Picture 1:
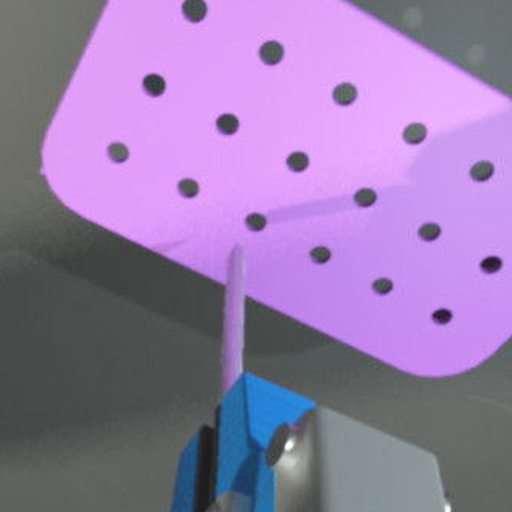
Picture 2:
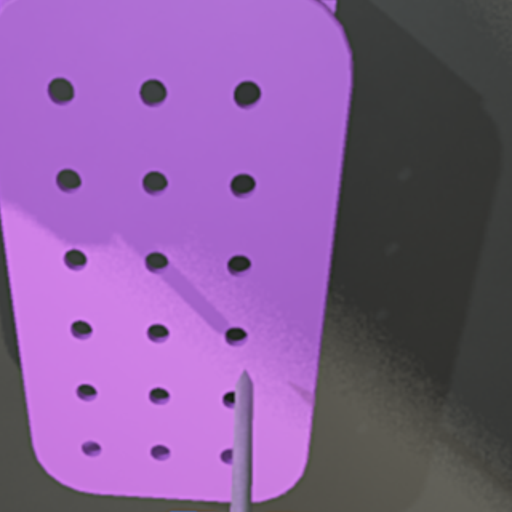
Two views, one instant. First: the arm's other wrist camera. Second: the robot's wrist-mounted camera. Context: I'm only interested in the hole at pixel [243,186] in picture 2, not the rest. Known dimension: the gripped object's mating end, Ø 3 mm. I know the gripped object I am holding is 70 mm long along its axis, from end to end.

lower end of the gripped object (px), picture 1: (237, 243)
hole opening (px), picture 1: (382, 286)
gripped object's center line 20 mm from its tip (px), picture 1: (233, 313)
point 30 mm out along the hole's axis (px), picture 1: (403, 395)
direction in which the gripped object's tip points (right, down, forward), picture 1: [0.09, -0.64, 0.77]
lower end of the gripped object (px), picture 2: (244, 370)
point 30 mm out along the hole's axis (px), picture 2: (235, 280)
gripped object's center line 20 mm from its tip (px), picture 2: (243, 443)
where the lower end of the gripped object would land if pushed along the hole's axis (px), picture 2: (246, 349)
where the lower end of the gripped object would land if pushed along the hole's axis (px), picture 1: (237, 224)
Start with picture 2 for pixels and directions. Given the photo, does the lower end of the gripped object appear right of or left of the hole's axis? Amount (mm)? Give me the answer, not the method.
2.3 mm right
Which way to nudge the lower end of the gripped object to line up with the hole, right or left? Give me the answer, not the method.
left
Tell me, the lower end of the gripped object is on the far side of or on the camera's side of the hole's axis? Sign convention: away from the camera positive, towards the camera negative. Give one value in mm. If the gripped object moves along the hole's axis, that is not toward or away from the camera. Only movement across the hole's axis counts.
+30.1
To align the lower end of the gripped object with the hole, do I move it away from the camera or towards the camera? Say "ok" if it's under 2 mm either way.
towards
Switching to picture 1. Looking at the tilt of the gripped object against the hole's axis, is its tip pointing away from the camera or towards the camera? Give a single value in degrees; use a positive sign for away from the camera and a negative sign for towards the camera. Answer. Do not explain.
-1
